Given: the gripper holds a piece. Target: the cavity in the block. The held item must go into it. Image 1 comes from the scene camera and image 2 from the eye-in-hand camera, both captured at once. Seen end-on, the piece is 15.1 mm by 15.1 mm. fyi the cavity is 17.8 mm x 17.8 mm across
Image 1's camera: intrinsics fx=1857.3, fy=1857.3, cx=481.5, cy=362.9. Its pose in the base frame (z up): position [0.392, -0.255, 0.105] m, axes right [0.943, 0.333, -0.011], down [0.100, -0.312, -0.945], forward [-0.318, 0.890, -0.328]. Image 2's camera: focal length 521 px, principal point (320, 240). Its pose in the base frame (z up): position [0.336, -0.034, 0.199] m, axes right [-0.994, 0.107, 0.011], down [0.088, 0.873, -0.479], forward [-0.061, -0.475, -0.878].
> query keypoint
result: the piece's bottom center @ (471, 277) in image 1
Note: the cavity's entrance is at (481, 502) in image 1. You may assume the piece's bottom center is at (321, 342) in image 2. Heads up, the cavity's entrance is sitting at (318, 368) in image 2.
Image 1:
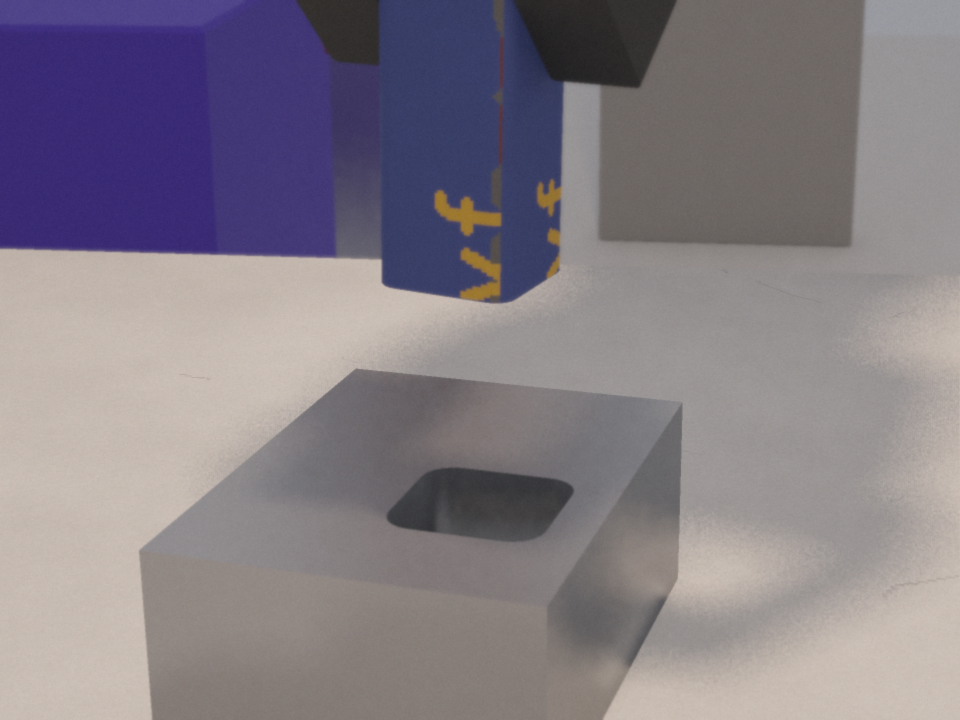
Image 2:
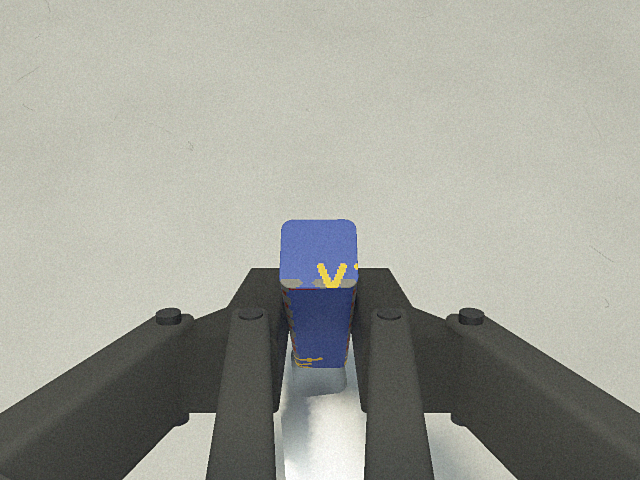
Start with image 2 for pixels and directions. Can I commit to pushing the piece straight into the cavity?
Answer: No. Twist the piece 7° counterclockwise, as seen from its top. Then slide it straight in.
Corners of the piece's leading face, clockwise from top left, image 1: (373, 286), (439, 250), (566, 268), (506, 306)
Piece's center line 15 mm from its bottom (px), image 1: (472, 135)
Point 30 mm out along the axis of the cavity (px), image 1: (478, 237)
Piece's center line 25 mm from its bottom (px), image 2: (320, 312)
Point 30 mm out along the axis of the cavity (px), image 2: (319, 340)
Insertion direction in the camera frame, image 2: [-0.01, 0.48, 0.88]
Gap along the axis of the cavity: 2.59 cm
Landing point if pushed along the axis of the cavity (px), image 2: (320, 366)
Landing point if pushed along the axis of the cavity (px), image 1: (474, 504)
